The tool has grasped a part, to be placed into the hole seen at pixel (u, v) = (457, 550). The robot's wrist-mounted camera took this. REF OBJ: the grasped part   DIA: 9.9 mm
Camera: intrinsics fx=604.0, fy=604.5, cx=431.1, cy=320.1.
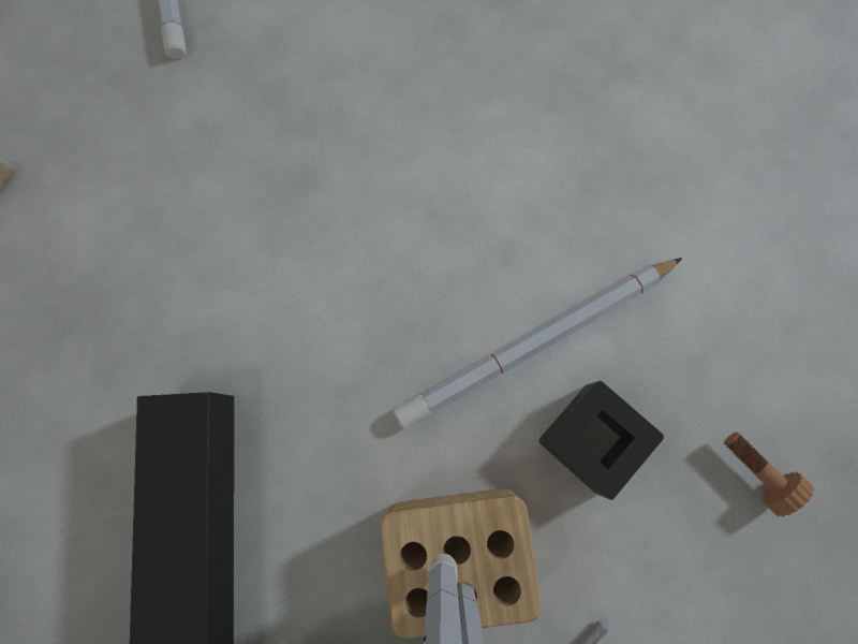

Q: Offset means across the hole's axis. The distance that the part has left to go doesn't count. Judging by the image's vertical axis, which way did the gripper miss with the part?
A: Down

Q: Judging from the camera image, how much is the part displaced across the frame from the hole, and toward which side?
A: 5.3 mm toward the left
